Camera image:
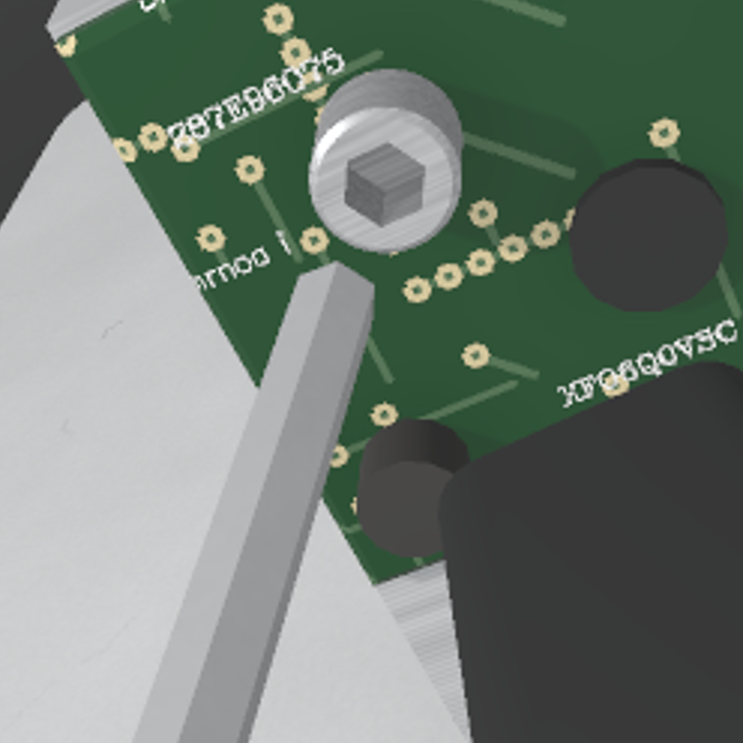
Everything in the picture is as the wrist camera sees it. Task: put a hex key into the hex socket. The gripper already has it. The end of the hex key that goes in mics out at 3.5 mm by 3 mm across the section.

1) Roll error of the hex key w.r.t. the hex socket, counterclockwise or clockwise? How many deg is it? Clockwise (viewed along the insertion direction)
0°
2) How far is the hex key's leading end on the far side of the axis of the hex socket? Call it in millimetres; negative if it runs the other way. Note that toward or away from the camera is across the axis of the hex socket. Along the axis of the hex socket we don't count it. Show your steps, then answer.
Tip at (336, 297), hex socket at (384, 185)
Gap along the axis ≈ 16.0 mm
Pushed straight in, it lands at (357, 139)
Its miss has a component of 43.1 px to the near side
Scale that way ≈ 20.47 px/mm
Offset = 43.1 / 20.47 = 2.1 mm
Answer: -2.1
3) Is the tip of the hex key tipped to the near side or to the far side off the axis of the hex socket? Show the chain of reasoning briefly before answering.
If it were straight, the hex key would be seen about 27° from end-on
It's seen about 33° from end-on
Its tail end leans 33 - 27 = 6° to the far side, so its tip points to the near side
Answer: Near side
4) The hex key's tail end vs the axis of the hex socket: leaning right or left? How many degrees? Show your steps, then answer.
Tip at (336, 297)
20 mm back along its center line: (230, 623)
If it were straight, that would be at (297, 588)
The difference has a component of 64.1 px left
At about 31.18 px/mm, that's 64.1 / 31.18 = 2.1 mm
Its tail end leans asin(2.1 / 20) = 6° that way, so its tip points right
Answer: Left, 6°
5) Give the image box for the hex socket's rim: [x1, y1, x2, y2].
[344, 144, 425, 225]
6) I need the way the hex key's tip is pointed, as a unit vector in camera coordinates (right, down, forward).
[0.19, -0.69, 0.70]
